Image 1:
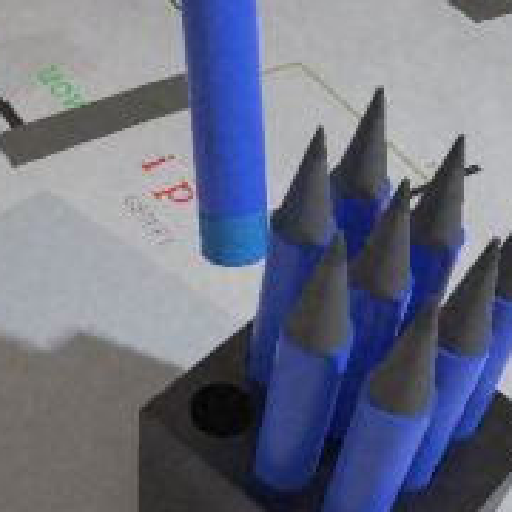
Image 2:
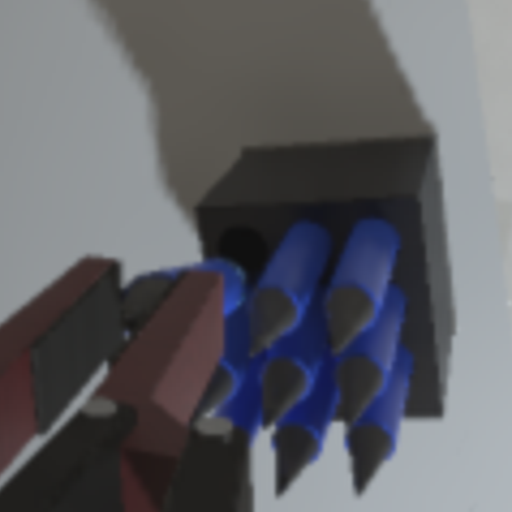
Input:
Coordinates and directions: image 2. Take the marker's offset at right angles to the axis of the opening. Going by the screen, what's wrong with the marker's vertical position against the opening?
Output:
It's high
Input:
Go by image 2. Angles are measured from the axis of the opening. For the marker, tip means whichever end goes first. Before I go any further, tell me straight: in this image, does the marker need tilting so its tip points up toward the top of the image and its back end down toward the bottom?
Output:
Yes
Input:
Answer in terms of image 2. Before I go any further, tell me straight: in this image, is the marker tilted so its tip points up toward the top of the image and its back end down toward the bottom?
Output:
No
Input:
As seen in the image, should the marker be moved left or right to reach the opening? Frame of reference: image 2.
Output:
Left
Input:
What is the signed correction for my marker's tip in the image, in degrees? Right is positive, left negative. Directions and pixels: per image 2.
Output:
8°
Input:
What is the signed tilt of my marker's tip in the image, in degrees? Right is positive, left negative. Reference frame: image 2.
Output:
-8°
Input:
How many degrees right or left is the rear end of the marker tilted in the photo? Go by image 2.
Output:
8° right.
